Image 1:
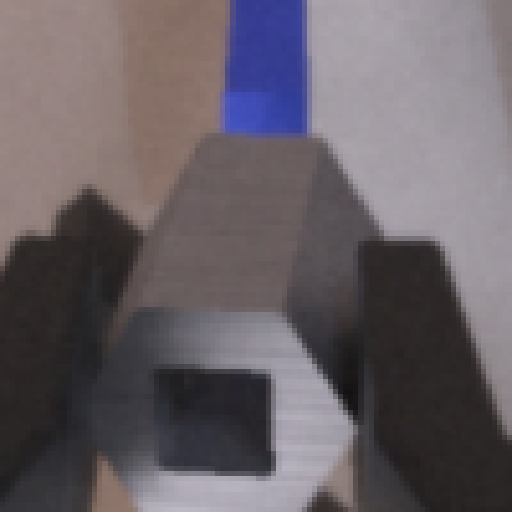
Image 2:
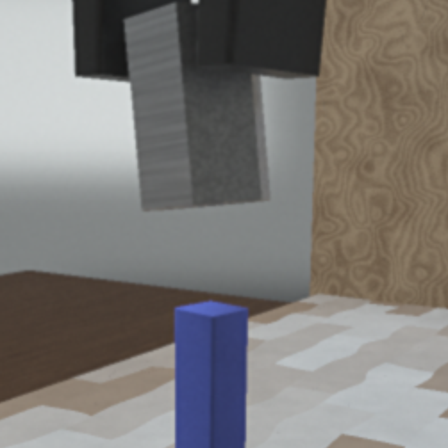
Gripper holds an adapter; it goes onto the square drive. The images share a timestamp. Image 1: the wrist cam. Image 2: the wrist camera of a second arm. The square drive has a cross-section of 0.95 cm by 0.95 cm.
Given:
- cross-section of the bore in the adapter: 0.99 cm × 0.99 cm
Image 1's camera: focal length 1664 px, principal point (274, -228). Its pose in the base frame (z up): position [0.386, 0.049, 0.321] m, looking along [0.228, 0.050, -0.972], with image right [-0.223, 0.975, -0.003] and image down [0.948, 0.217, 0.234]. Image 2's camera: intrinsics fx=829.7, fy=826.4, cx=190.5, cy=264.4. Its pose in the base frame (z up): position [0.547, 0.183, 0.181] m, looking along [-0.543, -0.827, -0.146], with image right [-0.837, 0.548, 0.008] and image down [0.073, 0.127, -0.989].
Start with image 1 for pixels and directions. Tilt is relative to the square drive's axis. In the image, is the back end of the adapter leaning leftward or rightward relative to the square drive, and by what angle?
Leftward, 7°
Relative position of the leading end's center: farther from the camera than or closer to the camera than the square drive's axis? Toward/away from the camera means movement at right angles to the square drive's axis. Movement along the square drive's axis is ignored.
farther
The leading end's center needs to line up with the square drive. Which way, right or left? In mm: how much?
left, 0.2 mm
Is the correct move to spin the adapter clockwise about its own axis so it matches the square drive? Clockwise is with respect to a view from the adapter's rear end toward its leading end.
yes
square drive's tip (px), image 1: (266, 132)
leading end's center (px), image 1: (266, 226)
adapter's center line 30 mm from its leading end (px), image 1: (217, 408)
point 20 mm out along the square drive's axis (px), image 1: (265, 222)
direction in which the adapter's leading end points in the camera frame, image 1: [0.13, -0.24, 0.96]
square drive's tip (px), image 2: (211, 308)
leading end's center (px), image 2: (207, 206)
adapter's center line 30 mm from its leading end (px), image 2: (192, 29)
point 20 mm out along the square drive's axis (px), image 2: (213, 194)
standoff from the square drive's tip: 18.2 mm
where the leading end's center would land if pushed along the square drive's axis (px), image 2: (206, 309)
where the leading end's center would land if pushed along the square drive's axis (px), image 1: (268, 144)
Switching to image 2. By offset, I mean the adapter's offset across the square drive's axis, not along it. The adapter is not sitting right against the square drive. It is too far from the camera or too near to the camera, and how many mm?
Too near to the camera, by 1.2 mm.
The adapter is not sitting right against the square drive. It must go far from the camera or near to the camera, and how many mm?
Far from the camera, by 1.2 mm.
